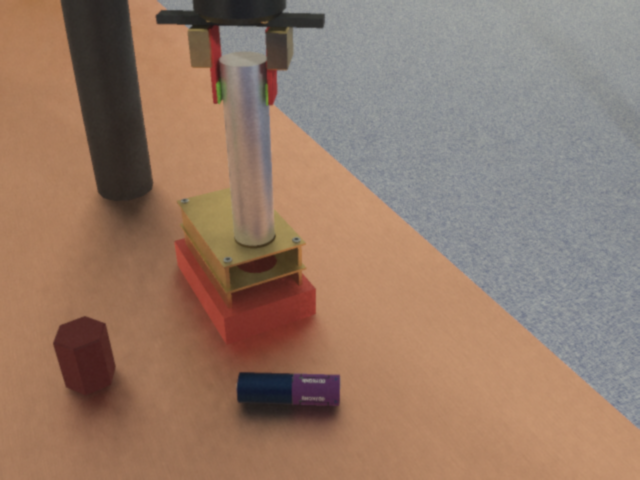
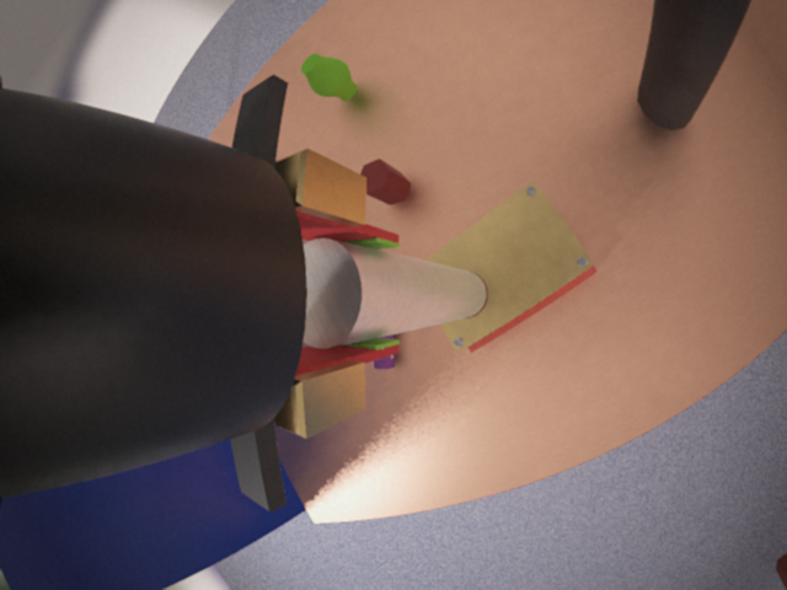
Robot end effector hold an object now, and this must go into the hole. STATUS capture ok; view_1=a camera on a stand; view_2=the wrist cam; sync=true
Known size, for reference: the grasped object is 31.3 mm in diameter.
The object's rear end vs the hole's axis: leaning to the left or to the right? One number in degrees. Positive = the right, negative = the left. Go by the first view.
0
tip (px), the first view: [254, 234]
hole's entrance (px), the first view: [254, 236]
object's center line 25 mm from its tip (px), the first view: [252, 206]
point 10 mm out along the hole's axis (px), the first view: [254, 225]
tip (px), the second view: [463, 294]
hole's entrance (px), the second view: [464, 294]
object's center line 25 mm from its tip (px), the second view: [451, 294]
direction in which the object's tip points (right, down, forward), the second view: [0.47, 0.00, 0.88]
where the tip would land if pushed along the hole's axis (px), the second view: [464, 294]
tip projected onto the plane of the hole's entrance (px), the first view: [254, 236]
